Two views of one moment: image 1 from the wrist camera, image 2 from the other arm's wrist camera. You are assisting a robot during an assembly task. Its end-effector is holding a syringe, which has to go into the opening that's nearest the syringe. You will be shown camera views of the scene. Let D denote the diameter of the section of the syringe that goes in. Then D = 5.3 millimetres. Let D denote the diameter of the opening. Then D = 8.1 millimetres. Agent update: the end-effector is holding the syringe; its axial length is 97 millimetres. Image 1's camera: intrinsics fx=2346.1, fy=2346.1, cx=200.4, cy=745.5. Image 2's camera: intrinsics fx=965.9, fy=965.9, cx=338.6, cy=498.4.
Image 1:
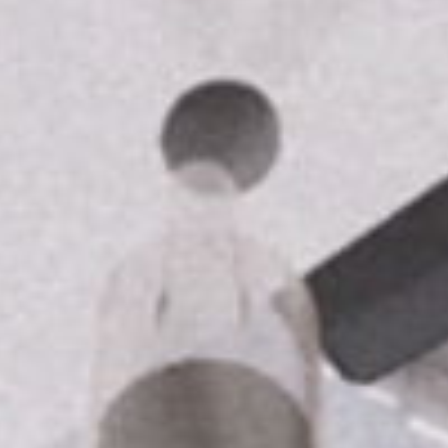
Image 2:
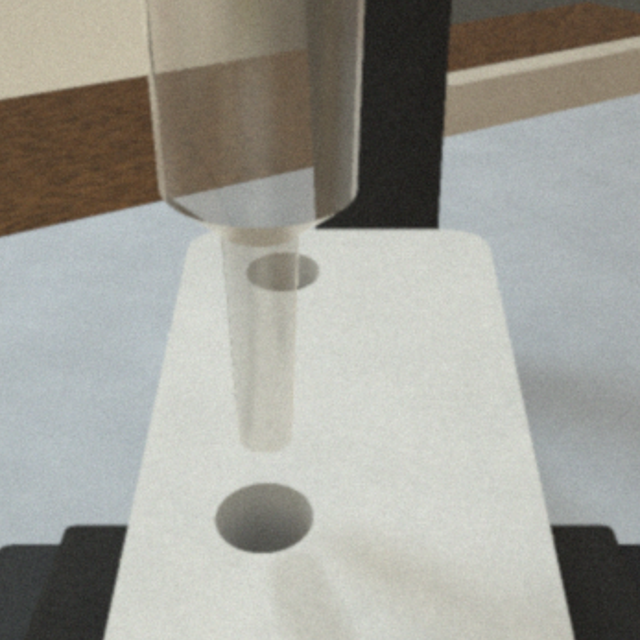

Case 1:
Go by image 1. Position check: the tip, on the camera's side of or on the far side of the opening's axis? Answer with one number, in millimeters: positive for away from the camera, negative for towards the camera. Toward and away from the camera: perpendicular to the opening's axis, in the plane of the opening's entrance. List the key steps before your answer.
Image 1: tip at (201, 193), opening at (221, 138)
Image 2: tip at (265, 436), opening at (264, 517)
Let g be the gap along the axis, d the offset away from image 1's camera, and s the offset to the right in image 1
s ≈ -2.1 mm
In image 1 it looks 2.8 mm out along the axis: 0.35 g + 0.94 d + 0.02 s = 2.8
In image 2 it looks 6.3 mm out along the axis: 0.7 g + 0.33 d - 0.64 s = 6.3
Solving: g = 6.9 mm, d = 0.5 mm
Answer: +0.5
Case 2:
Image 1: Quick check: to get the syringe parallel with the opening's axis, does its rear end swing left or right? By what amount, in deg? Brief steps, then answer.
Tip at (201, 193)
30 mm back along its center line: (204, 418)
If it were straight, that would be at (252, 404)
The difference has a component of 50.2 px left
At about 19.04 px/mm, that's 50.2 / 19.04 = 2.6 mm
Its rear end leans asin(2.6 / 30) = 5° that way, so its tip points right
Answer: 5° right
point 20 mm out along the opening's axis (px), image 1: (254, 259)
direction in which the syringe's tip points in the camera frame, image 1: [0.00, -0.59, 0.81]
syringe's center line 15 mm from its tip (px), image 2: (260, 260)
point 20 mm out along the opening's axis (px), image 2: (248, 310)
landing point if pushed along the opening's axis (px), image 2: (269, 498)
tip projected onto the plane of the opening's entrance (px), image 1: (192, 154)
